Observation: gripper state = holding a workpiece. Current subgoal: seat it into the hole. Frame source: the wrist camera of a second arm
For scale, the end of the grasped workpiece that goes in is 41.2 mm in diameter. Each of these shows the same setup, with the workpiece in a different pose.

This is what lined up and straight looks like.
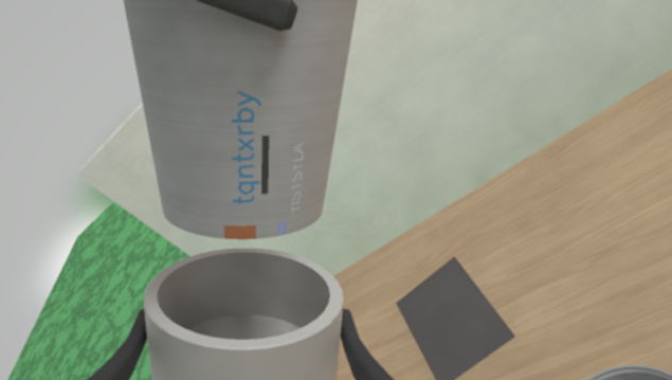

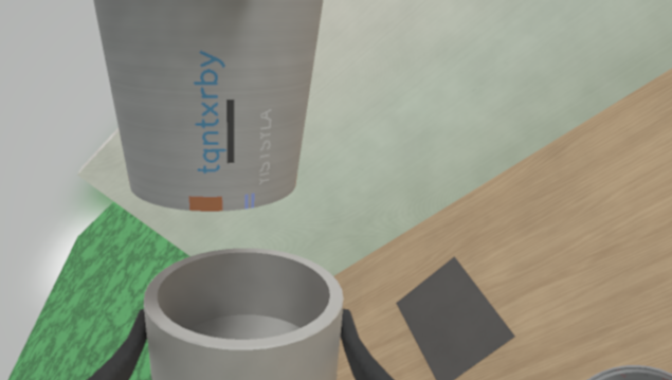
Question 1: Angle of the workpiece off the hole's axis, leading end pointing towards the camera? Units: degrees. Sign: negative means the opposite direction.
1
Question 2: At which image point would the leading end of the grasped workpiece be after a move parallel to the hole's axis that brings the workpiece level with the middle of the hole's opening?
(217, 292)

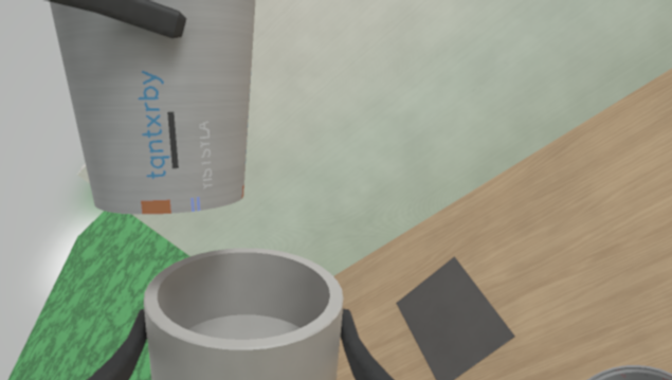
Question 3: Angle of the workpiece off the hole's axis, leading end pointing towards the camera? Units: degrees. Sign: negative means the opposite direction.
10
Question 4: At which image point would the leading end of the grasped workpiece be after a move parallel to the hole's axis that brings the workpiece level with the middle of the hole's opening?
(175, 270)
